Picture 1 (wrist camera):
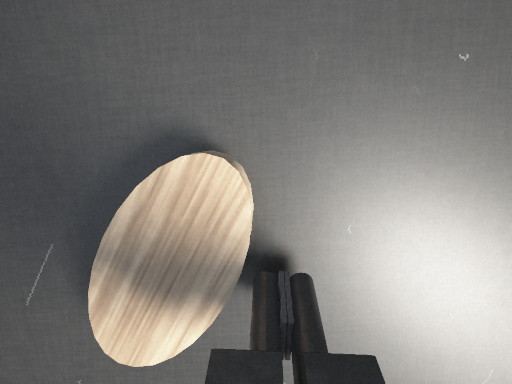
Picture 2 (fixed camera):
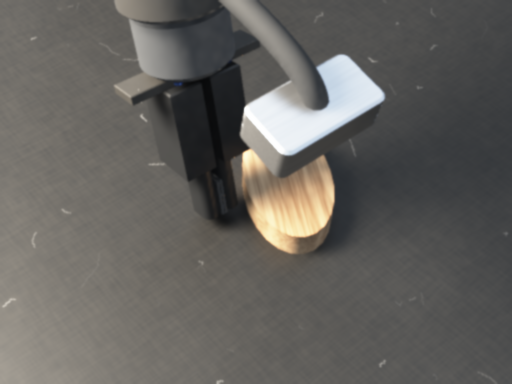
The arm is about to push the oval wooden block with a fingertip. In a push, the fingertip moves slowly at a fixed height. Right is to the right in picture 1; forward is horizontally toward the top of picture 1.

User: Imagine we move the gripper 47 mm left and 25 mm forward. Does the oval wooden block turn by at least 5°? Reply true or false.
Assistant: true
